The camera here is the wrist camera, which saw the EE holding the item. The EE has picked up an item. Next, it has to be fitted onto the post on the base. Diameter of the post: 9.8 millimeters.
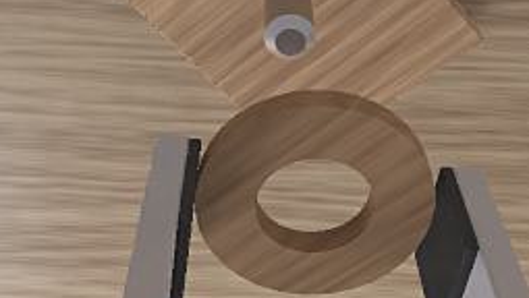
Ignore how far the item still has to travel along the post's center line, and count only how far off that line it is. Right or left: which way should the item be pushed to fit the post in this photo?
It should be pushed to the left.
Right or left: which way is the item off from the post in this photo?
It's off to the right.
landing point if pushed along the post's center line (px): (303, 71)
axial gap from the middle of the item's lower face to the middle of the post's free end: 35.6 mm
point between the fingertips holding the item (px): (312, 198)
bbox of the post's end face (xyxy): [275, 28, 305, 55]
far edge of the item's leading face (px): (318, 272)
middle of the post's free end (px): (290, 42)
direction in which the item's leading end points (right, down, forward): [-0.01, -0.48, 0.88]
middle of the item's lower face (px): (312, 187)
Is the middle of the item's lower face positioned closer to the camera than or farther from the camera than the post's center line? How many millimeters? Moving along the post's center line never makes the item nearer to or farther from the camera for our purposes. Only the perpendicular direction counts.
6.5 mm farther
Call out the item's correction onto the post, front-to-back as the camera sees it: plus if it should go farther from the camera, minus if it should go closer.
-6.5 mm
